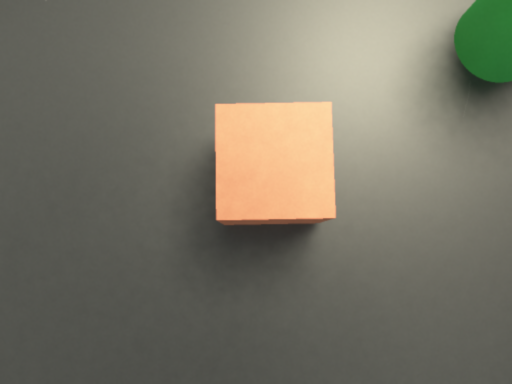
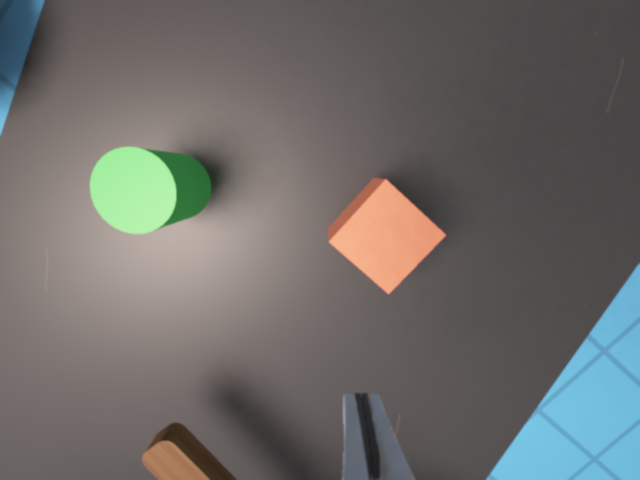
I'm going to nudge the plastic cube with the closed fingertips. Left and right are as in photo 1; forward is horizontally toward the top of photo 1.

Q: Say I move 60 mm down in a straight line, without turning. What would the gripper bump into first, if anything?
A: Nothing
